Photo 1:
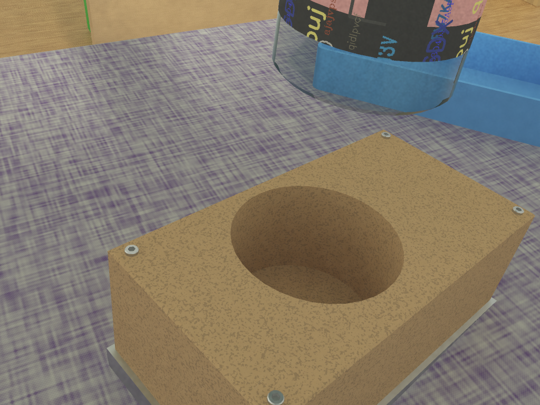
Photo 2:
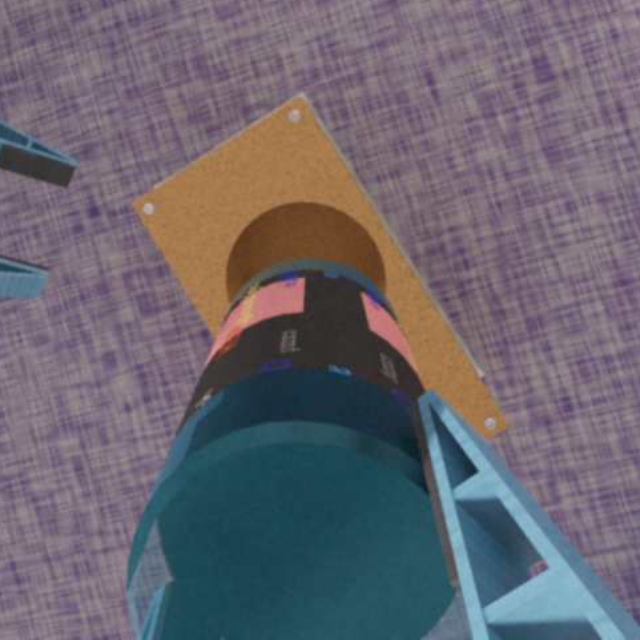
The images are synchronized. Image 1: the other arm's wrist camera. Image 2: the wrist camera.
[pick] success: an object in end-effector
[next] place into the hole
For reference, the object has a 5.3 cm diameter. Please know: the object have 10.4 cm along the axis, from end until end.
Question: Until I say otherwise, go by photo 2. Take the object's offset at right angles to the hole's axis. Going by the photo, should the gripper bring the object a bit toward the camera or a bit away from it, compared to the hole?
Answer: A bit toward the camera, 3 mm.
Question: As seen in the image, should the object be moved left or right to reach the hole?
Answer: Left
